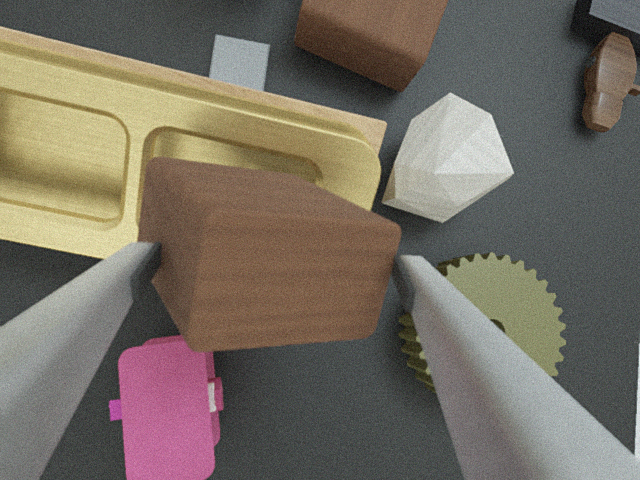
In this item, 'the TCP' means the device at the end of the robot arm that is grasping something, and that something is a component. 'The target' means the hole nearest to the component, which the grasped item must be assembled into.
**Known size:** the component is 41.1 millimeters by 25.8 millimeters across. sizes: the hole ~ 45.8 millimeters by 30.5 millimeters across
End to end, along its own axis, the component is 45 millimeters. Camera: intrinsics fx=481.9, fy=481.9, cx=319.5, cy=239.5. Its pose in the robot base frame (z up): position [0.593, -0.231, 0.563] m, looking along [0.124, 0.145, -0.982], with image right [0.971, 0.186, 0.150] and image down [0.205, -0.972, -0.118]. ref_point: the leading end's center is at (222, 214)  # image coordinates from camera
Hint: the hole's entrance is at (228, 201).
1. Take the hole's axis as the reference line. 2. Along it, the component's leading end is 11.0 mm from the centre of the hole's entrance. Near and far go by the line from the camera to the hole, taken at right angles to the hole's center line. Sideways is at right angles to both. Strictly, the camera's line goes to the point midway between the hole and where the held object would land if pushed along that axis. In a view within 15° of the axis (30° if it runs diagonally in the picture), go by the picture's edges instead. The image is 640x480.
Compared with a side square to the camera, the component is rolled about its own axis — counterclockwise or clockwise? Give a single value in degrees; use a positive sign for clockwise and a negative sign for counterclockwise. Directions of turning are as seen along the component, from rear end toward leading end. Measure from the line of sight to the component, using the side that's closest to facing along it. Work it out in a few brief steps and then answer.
Across its leading end, its midline runs from (215, 258) to (230, 167)
Square to the camera, that would run from (191, 250) to (253, 178)
So it's rolled about 34° counterclockwise
=> -34

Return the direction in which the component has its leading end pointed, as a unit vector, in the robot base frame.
[-0.45, 0.34, -0.82]

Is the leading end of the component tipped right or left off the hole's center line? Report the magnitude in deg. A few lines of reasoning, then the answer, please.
Leading end at (222, 214)
30 mm back along its center line: (271, 255)
If it were straight, that would be at (200, 265)
The difference has a component of 61.4 px right
At about 4.9 px/mm, that's 61.4 / 4.9 = 12.5 mm
Its rear end leans asin(12.5 / 30) = 25° that way, so its leading end points left
=> Left, 25°

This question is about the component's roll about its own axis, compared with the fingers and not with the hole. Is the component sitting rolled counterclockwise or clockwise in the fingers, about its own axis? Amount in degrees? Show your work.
Across its leading end, its midline runs from (215, 258) to (230, 167)
Square in the fingers, that would run from (222, 258) to (222, 167)
So it's rolled about 10° clockwise
=> Clockwise, 10°

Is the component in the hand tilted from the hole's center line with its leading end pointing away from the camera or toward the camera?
Away

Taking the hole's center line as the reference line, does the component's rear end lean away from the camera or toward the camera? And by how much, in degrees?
Toward, 14°

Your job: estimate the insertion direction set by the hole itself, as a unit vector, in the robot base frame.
[0.00, 0.50, -0.86]

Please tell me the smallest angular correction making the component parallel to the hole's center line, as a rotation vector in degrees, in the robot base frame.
[7, -23, -14]

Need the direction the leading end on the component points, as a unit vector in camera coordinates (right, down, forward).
[-0.50, -0.33, 0.80]

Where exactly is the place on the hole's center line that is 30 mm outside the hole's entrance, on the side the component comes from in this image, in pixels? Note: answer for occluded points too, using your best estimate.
(209, 243)

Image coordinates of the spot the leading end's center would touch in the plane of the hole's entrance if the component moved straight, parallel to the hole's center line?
(228, 201)
